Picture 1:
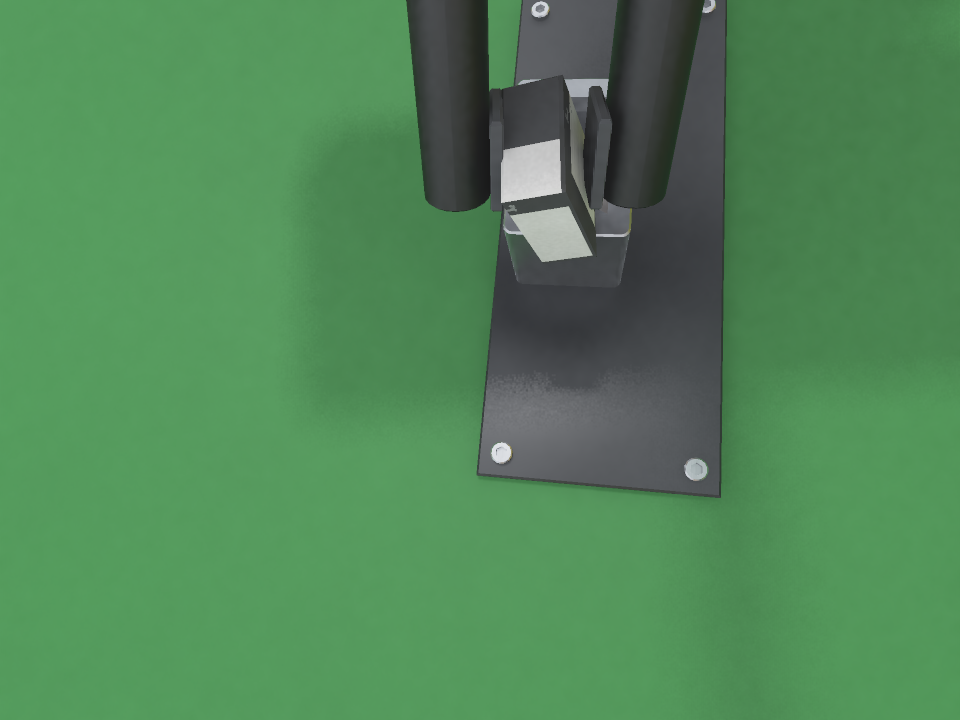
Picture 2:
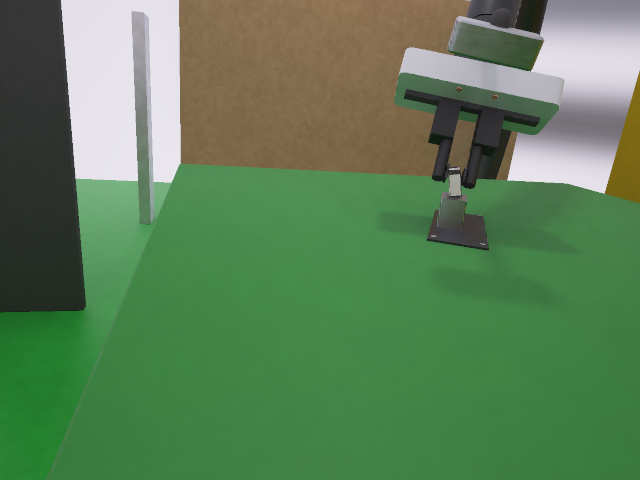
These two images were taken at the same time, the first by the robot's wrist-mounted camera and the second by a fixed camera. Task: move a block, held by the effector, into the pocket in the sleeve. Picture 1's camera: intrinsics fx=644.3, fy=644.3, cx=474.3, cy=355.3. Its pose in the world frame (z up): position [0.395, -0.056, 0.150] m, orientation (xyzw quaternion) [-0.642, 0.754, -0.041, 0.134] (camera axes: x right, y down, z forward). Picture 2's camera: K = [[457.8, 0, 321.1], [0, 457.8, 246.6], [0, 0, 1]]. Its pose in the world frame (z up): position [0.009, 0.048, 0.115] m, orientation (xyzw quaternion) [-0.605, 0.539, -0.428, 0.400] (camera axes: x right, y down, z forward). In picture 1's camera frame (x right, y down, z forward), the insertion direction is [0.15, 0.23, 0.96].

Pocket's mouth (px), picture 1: (571, 153)
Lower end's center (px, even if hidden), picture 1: (568, 212)
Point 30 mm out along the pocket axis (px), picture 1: (569, 50)
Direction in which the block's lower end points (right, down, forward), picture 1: [0.35, 0.24, 0.90]
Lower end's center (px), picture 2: (455, 195)
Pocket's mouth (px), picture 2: (454, 196)
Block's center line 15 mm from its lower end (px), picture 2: (454, 179)
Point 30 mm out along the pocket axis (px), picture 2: (459, 165)
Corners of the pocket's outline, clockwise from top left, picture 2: (448, 193), (460, 195), (460, 198), (448, 197)
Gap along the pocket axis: 3.3 mm
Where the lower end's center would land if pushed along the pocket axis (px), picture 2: (454, 198)
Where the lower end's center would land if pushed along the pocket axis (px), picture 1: (569, 219)

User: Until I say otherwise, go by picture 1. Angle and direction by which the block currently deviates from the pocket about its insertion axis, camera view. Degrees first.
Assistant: 5° counterclockwise

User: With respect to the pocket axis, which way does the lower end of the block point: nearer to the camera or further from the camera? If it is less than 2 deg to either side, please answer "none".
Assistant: none

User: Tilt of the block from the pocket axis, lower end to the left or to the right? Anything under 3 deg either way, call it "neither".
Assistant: Right

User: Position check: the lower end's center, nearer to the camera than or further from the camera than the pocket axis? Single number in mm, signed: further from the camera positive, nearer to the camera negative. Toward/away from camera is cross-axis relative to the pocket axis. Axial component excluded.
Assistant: -14.3

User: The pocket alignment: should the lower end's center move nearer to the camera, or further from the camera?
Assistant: Further

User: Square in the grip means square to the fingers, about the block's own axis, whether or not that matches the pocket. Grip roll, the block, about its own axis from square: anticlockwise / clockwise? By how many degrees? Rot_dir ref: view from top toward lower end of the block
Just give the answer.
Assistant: 1 deg clockwise

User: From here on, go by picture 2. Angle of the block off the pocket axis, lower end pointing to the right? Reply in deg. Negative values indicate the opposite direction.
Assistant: 12

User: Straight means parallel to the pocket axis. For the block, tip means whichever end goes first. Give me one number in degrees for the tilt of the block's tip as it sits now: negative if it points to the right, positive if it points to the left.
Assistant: -12°
